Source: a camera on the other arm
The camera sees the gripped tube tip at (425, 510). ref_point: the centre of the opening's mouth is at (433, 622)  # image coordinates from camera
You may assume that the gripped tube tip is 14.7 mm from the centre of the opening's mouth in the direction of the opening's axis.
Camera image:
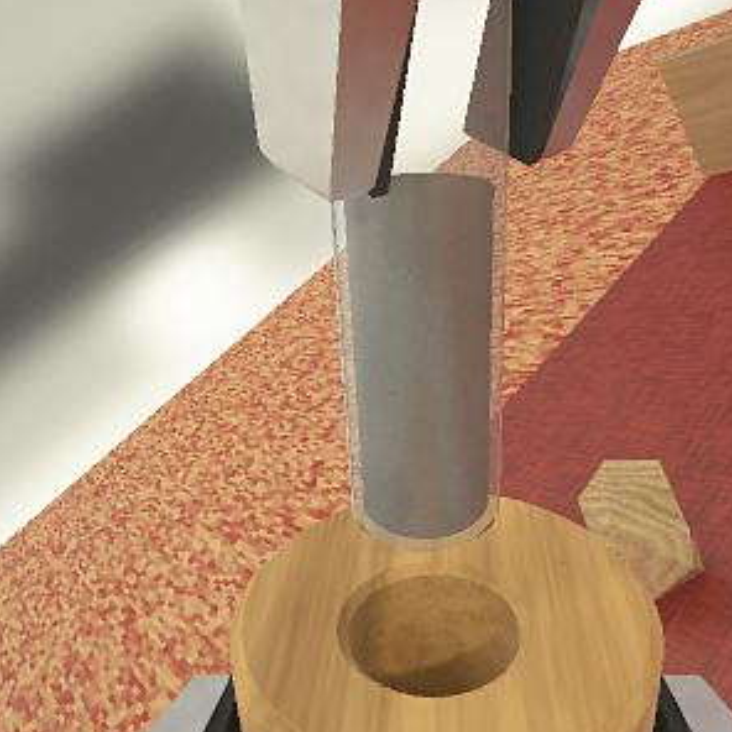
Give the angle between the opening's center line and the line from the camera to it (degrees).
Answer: 48
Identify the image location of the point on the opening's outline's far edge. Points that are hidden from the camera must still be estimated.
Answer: (432, 567)
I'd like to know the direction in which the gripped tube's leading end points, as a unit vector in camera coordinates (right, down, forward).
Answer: [0.02, 0.90, 0.43]
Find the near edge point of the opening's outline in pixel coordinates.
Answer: (435, 688)
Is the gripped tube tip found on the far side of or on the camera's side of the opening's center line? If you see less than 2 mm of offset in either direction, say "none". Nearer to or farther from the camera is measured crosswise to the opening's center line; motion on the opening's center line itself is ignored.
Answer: far side
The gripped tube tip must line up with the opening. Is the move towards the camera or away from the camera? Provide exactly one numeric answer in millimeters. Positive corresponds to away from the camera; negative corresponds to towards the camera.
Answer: -7.9
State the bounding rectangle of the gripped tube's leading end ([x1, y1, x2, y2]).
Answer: [360, 475, 491, 549]
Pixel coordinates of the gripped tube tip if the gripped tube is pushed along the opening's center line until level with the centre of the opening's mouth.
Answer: (427, 587)
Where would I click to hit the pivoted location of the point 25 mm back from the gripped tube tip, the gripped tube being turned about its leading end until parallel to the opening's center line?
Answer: (422, 356)
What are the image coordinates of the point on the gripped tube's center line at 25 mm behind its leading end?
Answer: (422, 356)
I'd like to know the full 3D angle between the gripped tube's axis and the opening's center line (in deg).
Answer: 0
